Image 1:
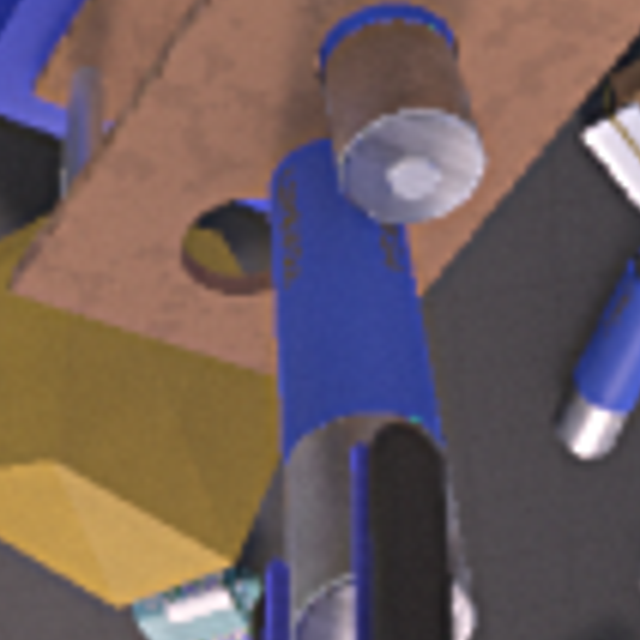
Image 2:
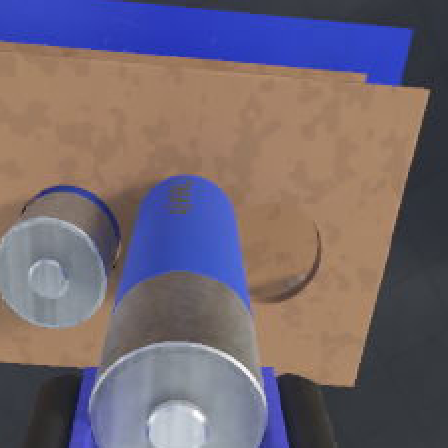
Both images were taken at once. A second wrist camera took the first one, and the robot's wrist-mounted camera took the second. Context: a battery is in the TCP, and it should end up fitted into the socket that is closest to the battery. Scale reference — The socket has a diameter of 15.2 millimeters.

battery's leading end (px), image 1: [333, 186]
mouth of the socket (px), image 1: [247, 247]
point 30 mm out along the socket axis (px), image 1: [265, 490]
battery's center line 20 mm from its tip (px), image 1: [349, 329]
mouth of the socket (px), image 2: [270, 255]
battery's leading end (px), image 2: [186, 226]
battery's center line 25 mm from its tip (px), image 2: [183, 297]
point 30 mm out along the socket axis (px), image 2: [303, 339]
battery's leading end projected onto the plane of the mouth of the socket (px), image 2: [185, 225]
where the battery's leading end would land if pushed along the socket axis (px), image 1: [332, 180]
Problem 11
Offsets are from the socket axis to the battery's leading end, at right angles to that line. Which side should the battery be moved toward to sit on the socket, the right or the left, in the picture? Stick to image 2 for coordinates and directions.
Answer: right
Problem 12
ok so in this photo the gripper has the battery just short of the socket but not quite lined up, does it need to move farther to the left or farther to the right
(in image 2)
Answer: farther to the right
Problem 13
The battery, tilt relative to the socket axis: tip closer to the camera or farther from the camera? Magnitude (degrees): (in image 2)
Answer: 2° closer
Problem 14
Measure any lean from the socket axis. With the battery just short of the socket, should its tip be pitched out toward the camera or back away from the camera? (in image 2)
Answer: Back away from the camera
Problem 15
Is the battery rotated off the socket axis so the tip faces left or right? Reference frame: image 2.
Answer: right
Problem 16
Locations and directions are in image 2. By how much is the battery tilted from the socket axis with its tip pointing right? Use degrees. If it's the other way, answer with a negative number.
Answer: 2
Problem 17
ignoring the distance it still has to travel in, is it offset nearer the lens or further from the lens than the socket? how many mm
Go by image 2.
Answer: nearer the lens, 7.7 mm
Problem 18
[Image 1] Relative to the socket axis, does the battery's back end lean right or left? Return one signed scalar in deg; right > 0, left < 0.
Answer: -2
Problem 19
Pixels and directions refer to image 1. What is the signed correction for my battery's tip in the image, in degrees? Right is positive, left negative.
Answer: -2°
